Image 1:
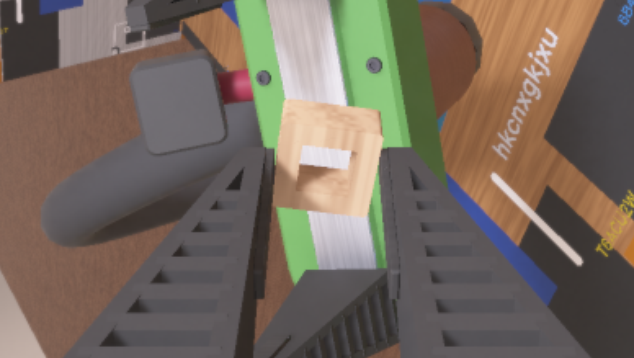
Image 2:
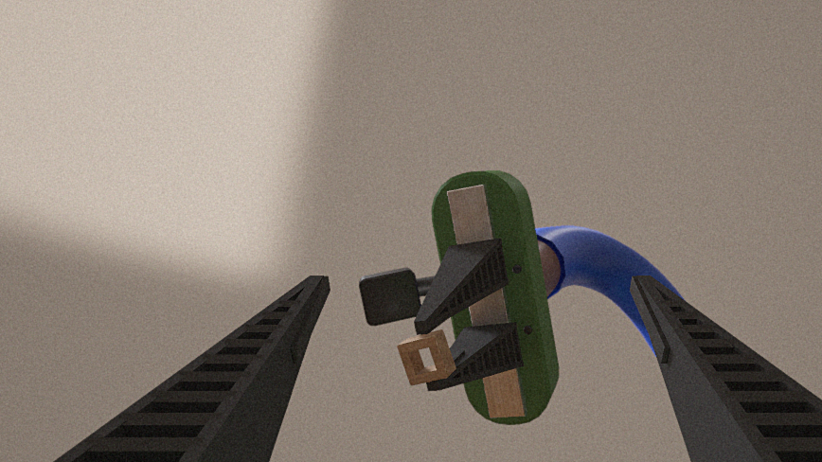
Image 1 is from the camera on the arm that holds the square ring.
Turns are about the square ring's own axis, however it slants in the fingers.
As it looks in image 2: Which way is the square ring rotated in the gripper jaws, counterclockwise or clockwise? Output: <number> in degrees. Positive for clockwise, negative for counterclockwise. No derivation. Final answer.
-8

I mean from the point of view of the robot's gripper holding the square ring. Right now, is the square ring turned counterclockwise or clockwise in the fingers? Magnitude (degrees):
Clockwise, 8°

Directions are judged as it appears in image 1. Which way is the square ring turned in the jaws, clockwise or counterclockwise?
Clockwise
